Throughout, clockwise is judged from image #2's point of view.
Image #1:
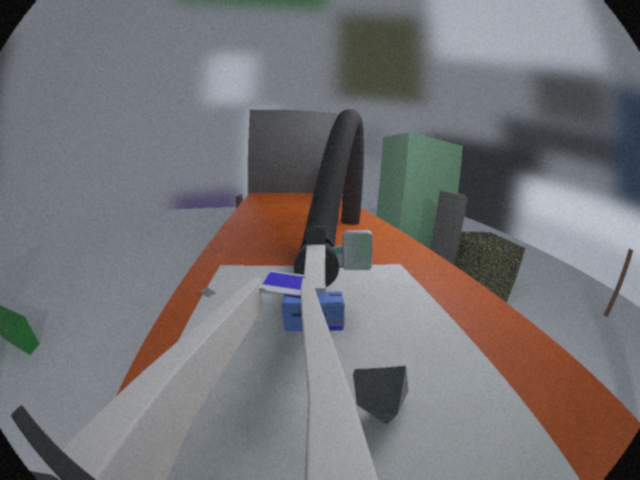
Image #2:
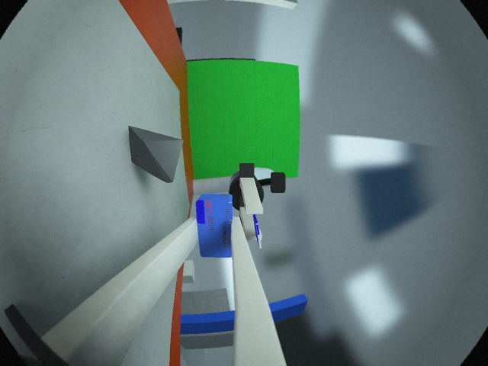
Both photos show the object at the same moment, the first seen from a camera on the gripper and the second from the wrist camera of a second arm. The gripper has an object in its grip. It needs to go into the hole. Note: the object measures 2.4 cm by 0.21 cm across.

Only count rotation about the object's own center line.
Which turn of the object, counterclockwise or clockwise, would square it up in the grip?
Clockwise
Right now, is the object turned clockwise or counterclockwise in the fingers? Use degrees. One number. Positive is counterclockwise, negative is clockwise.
+9
